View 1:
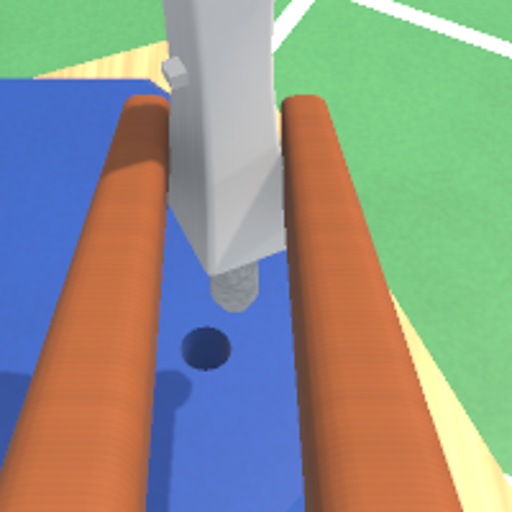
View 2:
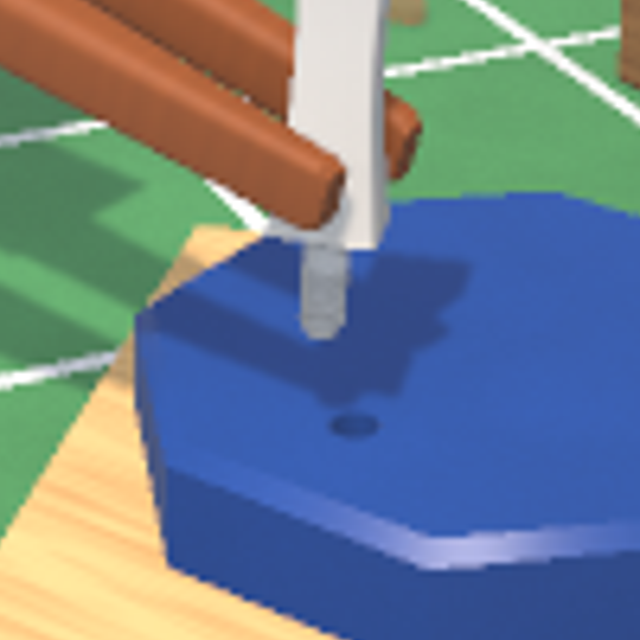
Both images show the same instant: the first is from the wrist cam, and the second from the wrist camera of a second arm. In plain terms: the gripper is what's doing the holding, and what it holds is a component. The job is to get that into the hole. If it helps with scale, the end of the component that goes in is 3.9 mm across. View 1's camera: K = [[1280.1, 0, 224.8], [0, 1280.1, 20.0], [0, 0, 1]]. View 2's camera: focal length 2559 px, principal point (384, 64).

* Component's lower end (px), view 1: (235, 300)
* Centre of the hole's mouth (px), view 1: (205, 348)
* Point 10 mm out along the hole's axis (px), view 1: (204, 277)
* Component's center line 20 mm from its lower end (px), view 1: (223, 122)
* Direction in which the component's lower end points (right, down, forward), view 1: [0.05, 0.77, 0.64]
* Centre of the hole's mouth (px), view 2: (354, 425)
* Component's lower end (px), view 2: (320, 333)
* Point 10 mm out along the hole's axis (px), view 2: (356, 323)
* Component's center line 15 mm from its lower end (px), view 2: (332, 171)
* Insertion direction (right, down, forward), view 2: [-0.02, 0.92, 0.39]
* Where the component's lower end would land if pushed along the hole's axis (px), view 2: (319, 431)
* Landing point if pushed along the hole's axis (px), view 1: (234, 367)
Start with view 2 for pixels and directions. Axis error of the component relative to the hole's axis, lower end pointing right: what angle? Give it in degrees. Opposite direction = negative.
-3
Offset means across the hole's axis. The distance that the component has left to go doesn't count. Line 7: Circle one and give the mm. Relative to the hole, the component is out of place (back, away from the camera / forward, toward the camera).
Forward, toward the camera, 1.0 mm
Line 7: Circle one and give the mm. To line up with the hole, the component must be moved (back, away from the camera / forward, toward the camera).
Back, away from the camera, 1.0 mm
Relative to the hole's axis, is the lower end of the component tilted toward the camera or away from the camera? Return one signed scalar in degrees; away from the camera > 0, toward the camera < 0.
-1
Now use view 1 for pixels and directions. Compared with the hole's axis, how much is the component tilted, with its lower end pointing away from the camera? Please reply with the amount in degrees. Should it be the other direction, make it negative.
-2
